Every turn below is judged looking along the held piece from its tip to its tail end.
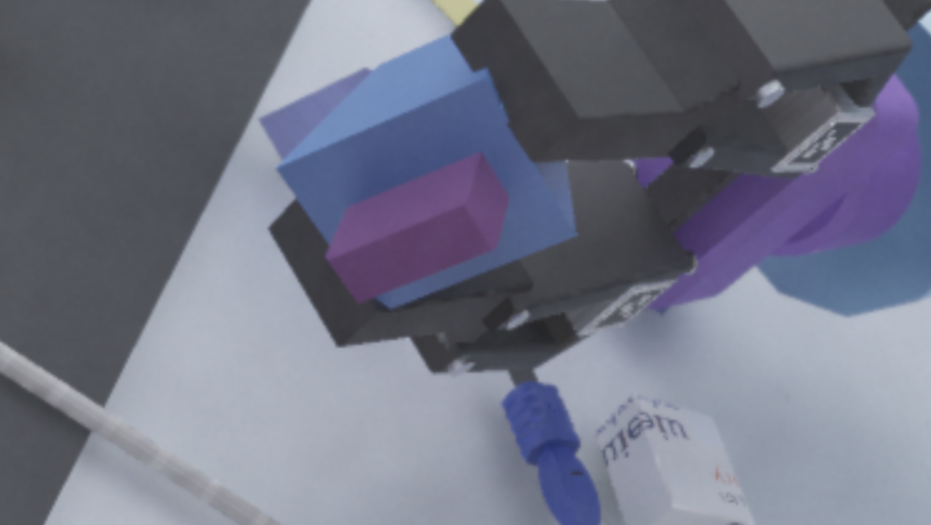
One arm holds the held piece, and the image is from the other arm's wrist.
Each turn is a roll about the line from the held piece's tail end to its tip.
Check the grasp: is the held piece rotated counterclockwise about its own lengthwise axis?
No
